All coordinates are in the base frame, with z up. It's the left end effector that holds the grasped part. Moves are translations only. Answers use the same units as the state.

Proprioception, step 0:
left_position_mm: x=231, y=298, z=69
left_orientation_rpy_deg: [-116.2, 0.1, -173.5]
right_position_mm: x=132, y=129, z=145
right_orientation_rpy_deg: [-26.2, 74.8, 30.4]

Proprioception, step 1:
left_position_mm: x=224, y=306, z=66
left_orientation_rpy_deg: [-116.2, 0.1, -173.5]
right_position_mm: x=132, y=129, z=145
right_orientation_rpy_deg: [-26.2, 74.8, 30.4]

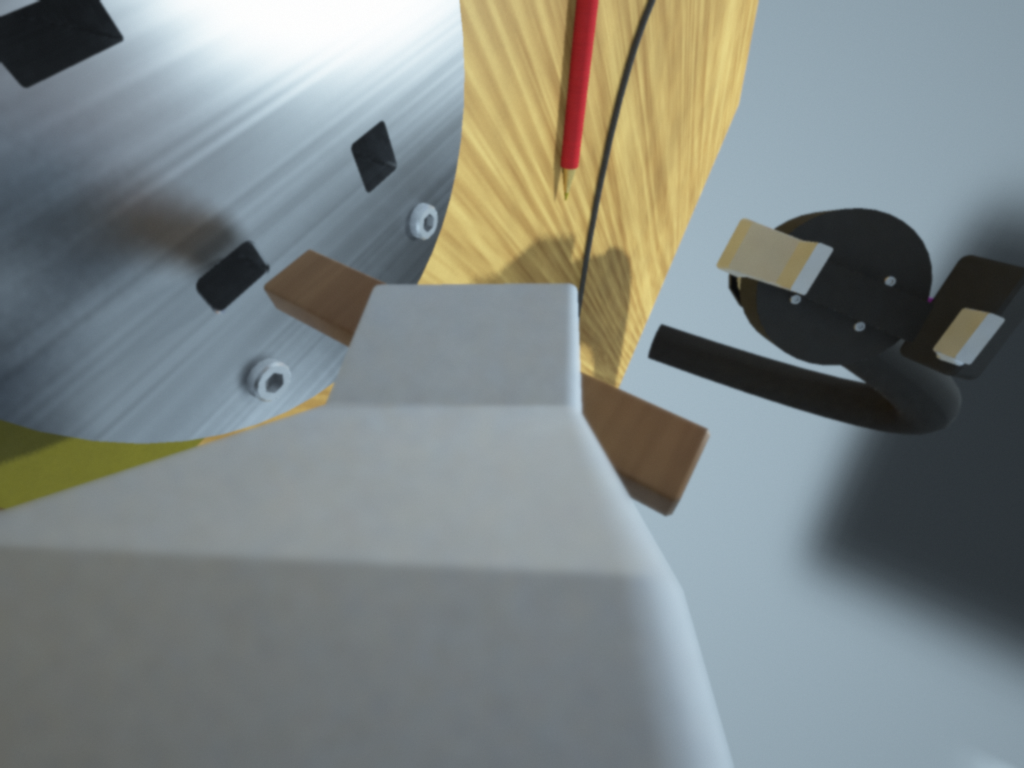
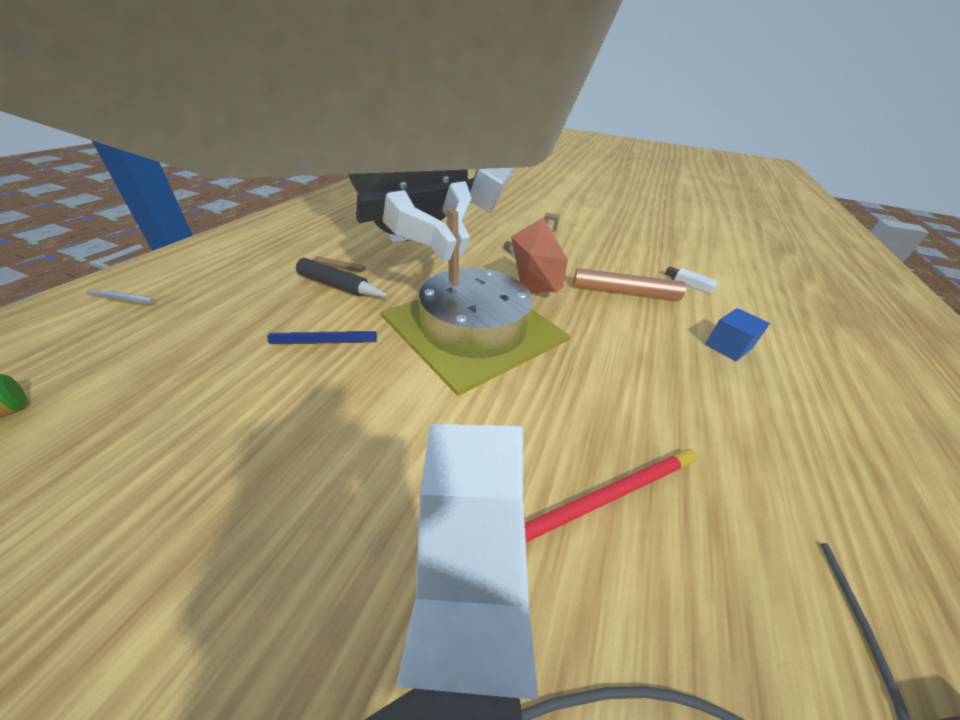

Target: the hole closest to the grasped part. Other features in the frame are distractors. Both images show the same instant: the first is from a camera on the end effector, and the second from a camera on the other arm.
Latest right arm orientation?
[-26.2, 74.8, 30.4]

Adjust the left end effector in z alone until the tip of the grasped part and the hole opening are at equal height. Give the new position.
x=224, y=306, z=59
